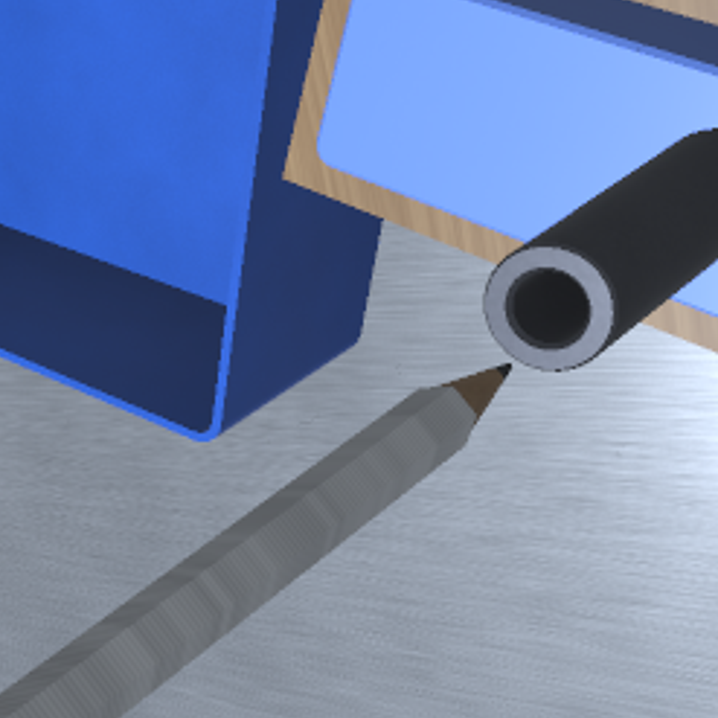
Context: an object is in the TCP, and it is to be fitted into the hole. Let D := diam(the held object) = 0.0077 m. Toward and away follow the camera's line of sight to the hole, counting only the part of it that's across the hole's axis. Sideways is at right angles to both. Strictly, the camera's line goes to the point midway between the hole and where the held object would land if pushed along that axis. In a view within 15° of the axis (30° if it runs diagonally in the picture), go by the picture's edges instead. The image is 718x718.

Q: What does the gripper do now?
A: Tilt the object's back end 2° toward the camera, pivoting on its leading end. Move the object 2.5 mm up in the image and 3.1 mm toward the camera. Then guide it straight in.
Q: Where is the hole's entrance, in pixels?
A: (547, 309)
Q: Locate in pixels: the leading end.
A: (509, 366)
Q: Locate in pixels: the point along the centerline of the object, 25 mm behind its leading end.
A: (382, 462)
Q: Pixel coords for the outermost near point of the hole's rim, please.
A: (576, 287)
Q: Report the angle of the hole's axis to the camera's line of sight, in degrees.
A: 32
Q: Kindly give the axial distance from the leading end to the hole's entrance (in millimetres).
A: 7.3
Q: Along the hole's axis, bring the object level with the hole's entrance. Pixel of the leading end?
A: (540, 342)
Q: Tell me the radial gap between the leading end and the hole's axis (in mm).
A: 4.0
